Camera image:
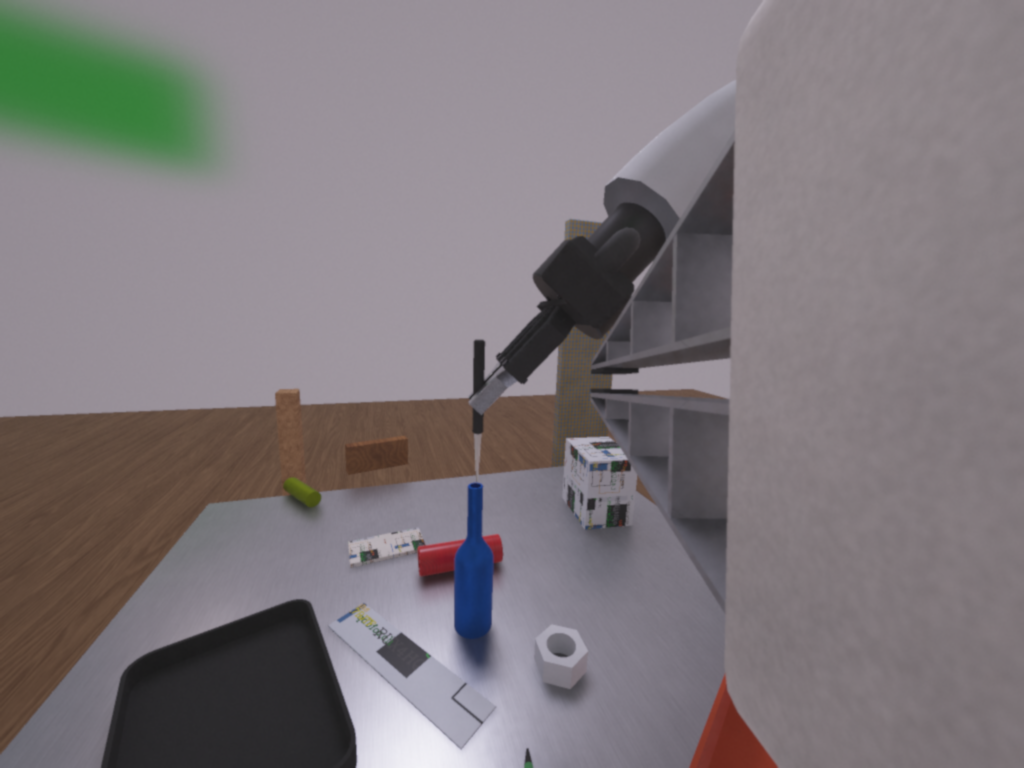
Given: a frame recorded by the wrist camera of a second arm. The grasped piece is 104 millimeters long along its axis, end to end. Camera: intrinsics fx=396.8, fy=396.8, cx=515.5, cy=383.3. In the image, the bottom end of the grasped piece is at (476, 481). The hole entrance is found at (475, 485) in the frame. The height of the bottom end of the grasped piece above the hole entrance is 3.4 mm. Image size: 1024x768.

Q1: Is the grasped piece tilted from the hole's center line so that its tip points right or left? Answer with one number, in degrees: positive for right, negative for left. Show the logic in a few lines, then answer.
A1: Tip at (476, 481)
50 mm back along its center line: (478, 416)
If it were straight, that would be at (478, 415)
The difference has a component of 0.1 px left
At about 1.43 px/mm, that's 0.1 / 1.43 = 0.1 mm
Its back end leans asin(0.1 / 50) = 0° that way
=> 0
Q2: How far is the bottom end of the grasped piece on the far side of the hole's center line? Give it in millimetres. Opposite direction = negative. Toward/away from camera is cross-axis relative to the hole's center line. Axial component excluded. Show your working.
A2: Tip at (476, 481), hole at (475, 485)
Gap along the axis ≈ 3.4 mm
Pushed straight in, it lands at (476, 486)
Its miss has a component of 0.4 px towards the camera
Scale that way ≈ 0.6 px/mm
Offset = 0.4 / 0.6 = 0.7 mm
=> -0.7
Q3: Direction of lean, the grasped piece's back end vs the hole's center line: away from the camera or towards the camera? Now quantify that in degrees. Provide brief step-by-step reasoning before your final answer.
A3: If it were straight, the grasped piece would be seen about 65° from end-on
It's seen about 62° from end-on
Its back end leans 65 - 62 = 3° towards the camera, so its tip points away from the camera
=> 3° towards
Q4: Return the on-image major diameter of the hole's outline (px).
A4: 11
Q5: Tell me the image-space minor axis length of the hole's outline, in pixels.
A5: 5
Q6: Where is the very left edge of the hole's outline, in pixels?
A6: (469, 485)
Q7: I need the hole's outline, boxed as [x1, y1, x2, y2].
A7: [469, 483, 481, 488]
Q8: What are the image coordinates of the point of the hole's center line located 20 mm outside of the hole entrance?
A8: (475, 459)
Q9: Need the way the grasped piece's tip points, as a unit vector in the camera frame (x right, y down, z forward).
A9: [-0.04, 0.97, 0.25]
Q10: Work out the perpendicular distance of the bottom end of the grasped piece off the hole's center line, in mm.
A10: 1.2
